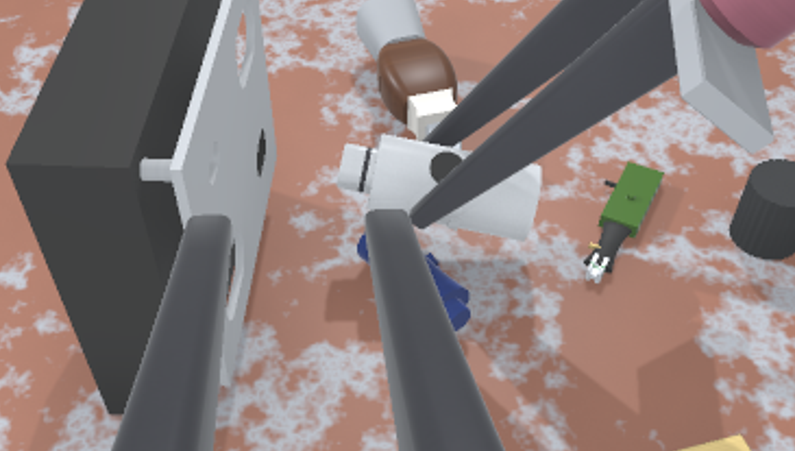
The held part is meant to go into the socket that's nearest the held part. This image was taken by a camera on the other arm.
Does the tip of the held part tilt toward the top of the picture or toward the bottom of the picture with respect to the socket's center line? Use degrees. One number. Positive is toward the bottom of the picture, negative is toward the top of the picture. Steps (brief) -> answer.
Tip at [340, 165]
50 mm back along its center line: [496, 196]
If it were straight, that would be at [500, 170]
The difference has a component of 26.5 px toward the bottom of the picture
At about 3.2 px/mm, that's 26.5 / 3.2 = 8.3 mm
Its tail end leans asin(8.3 / 50) = 10° that way, so its tip points toward the top of the picture
Answer: -10
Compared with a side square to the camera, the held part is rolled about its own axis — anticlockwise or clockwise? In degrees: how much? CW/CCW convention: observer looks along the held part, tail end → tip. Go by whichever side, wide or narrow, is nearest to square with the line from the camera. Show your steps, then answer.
Across its tip, its midline runs from [336, 183] to [344, 146]
Square to the camera, that would run from [336, 185] to [345, 144]
So it's rolled about 26° clockwise
Answer: clockwise, 26 degrees
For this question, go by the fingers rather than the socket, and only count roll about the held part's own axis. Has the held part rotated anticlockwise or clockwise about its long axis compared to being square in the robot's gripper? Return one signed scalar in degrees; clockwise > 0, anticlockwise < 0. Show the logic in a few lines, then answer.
Across its tip, its midline runs from [336, 183] to [344, 146]
Square in the fingers, that would run from [337, 179] to [344, 151]
So it's rolled about 20° anticlockwise
Answer: -20
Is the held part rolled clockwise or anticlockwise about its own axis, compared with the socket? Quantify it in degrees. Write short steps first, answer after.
Across its tip, its midline runs from [336, 183] to [344, 146]
Matched to the socket, that would run from [337, 179] to [344, 151]
So it's rolled about 20° anticlockwise
Answer: anticlockwise, 20 degrees
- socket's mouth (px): [261, 153]
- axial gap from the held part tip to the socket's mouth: 25.0 mm
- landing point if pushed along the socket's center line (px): [263, 162]
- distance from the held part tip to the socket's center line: 5.2 mm
